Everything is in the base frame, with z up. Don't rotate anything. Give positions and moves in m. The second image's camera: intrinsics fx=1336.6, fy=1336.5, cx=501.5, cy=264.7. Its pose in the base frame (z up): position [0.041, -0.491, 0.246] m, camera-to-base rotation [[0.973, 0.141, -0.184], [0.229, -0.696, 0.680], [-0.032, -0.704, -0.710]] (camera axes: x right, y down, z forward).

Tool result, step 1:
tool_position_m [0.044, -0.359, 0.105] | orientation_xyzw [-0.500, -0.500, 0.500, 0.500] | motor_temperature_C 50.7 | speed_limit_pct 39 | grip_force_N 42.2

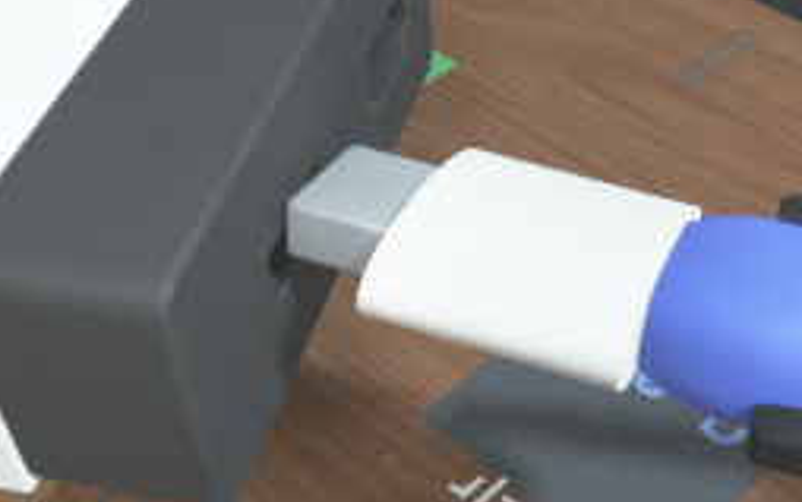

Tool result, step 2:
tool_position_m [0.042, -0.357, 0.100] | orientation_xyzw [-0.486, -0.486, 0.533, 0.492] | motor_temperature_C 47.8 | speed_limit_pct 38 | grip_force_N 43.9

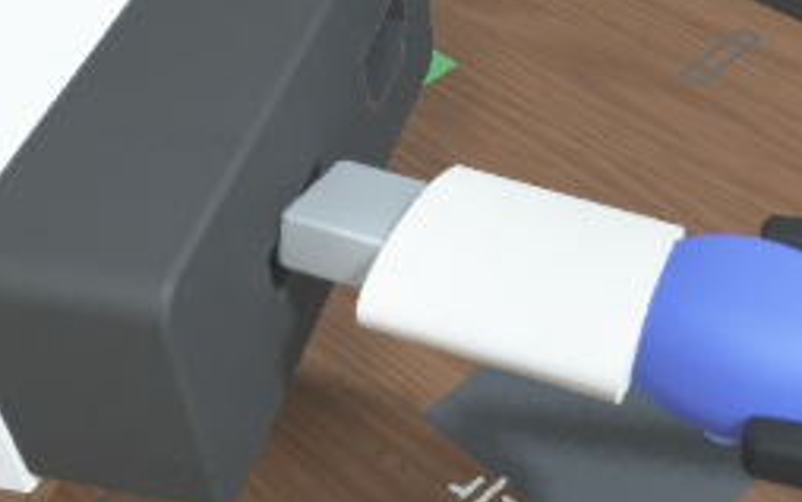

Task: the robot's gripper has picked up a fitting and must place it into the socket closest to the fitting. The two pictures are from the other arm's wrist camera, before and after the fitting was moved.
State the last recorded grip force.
43.9 N
